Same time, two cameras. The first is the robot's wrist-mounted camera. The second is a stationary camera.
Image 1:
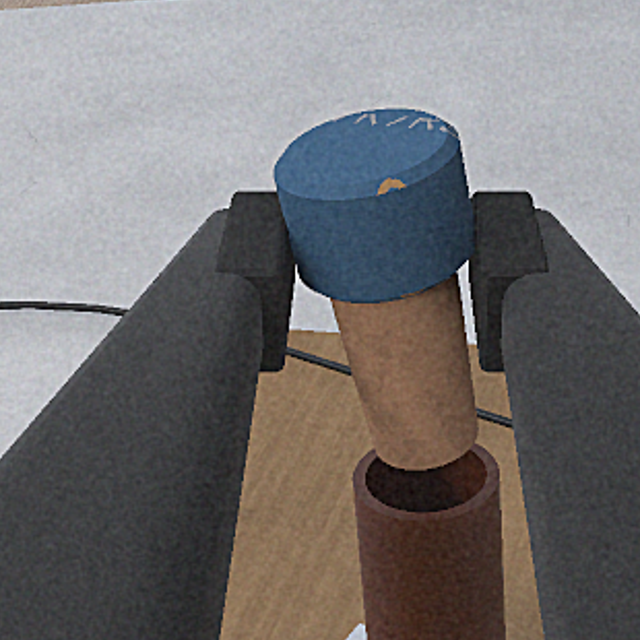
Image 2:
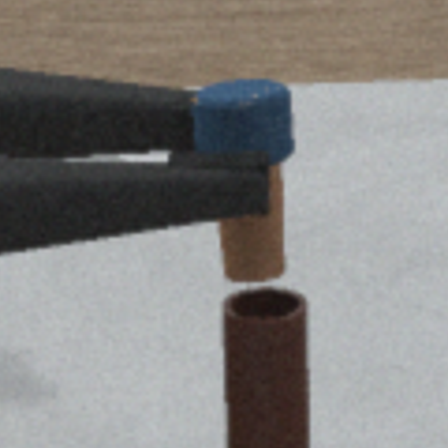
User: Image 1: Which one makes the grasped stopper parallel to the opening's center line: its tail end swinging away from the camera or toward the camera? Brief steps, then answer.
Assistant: If it were straight, the grasped stopper would be seen about 56° from end-on
It's seen about 54° from end-on
Its tail end leans 56 - 54 = 2° toward the camera, so its tip points away from the camera
Answer: away
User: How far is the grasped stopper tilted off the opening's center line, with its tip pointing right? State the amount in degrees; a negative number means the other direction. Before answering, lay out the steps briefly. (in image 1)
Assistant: Tip at (426, 435)
30 mm back along its center line: (371, 181)
If it were straight, that would be at (409, 170)
The difference has a component of 38.3 px left
At about 10.54 px/mm, that's 38.3 / 10.54 = 3.6 mm
Its tail end leans asin(3.6 / 30) = 7° that way, so its tip points right
Answer: 7
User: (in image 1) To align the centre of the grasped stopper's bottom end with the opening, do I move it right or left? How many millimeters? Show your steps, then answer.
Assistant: Tip at (426, 435), opening at (425, 474)
Gap along the axis ≈ 6.1 mm
Pushed straight in, it lands at (428, 483)
Its miss has a component of 2.5 px right
Scale that way ≈ 9.4 px/mm
Offset = 2.5 / 9.4 = 0.3 mm
Answer: left, 0.3 mm
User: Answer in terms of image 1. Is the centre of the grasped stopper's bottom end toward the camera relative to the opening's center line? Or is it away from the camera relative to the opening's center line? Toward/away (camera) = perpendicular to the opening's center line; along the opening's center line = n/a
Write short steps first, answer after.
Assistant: Image 1: tip at (426, 435), opening at (425, 474)
Image 2: tip at (254, 274), opening at (264, 304)
Let g be the gap along the axis, d the offset away from image 1's camera, and s the offset to the right in image 1
s ≈ 0.3 mm
In image 1 it looks 4.0 mm out along the axis: 0.81 g + 0.58 d = 4.0
In image 2 it looks -1.6 mm across the axis (right is positive): 1.0 d - 0.02 s = -1.6
Solving: g = 6.1 mm, d = -1.6 mm
Answer: toward
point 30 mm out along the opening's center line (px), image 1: (410, 221)
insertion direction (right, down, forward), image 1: [0.06, 0.91, 0.41]
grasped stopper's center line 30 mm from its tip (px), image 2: (242, 111)
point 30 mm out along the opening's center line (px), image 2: (260, 148)
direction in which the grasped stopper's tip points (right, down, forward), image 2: [0.08, 0.92, 0.39]
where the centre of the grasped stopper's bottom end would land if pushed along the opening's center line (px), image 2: (255, 305)
